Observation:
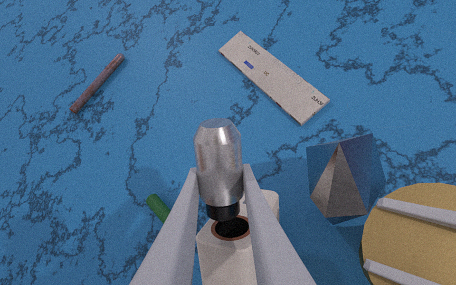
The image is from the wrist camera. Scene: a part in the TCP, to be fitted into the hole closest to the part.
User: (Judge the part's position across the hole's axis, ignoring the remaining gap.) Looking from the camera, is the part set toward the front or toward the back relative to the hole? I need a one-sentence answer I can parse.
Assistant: It is set toward the back.
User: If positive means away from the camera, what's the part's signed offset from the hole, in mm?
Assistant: +3.2 mm
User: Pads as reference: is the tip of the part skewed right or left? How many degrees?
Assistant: 0°
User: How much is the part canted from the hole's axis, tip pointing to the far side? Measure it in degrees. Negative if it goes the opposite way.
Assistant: 4
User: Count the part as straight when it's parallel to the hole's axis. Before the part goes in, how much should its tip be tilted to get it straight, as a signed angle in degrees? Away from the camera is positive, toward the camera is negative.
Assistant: -4°
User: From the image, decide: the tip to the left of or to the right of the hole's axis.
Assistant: left
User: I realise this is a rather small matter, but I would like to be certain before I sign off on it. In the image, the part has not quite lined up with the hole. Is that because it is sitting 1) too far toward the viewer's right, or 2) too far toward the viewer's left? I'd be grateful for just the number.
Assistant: 2
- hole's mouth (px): [231, 226]
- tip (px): [223, 214]
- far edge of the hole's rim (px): [230, 217]
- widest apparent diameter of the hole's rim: 34 px
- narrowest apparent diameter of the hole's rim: 21 px
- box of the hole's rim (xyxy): [214, 217, 249, 238]
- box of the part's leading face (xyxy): [212, 207, 235, 222]
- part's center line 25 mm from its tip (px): [220, 175]
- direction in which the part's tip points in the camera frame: [0.06, 0.92, 0.38]
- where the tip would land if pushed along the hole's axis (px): [224, 224]
